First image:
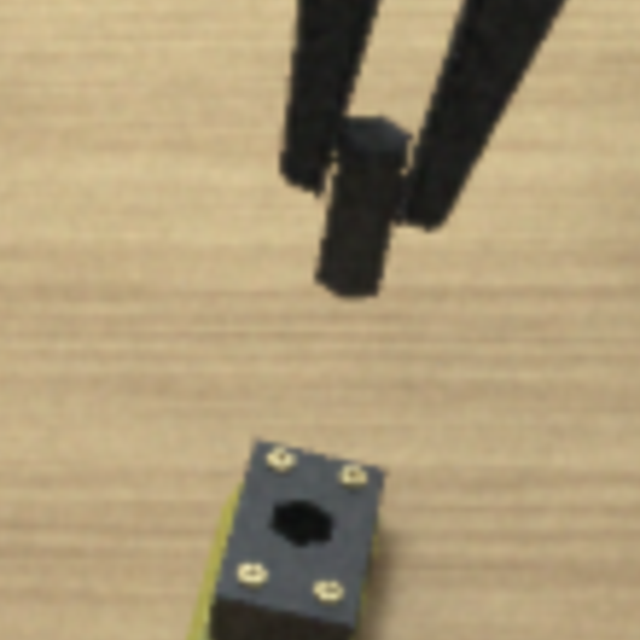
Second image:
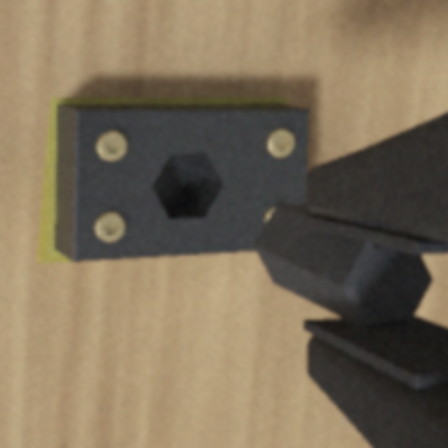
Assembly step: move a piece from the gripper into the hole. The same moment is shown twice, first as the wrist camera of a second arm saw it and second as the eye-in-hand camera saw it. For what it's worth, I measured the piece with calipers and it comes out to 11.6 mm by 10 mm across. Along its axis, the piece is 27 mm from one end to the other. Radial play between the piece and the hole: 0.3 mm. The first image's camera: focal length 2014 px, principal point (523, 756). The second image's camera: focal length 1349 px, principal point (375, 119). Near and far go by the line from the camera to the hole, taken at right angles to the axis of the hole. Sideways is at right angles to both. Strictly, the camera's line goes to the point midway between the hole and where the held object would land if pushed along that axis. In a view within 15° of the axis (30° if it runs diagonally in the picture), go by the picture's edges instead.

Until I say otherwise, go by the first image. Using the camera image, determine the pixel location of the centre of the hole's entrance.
(302, 522)
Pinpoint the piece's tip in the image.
(348, 281)
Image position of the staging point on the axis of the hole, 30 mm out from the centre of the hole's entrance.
(328, 388)
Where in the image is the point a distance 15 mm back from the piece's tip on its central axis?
(364, 200)
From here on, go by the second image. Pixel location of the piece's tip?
(292, 242)
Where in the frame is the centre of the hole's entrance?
(188, 186)
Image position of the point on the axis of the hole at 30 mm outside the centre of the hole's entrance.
(262, 215)
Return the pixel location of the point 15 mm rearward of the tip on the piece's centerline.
(345, 264)
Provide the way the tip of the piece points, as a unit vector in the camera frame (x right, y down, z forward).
[-0.47, -0.10, 0.88]
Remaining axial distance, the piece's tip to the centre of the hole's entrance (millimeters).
48 mm
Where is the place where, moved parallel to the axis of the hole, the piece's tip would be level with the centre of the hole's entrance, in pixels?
(166, 188)
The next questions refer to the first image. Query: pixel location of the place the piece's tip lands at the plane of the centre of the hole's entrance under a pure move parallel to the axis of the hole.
(304, 507)
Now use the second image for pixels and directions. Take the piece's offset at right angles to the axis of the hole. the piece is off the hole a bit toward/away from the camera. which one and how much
toward, 3 mm
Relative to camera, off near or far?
Near
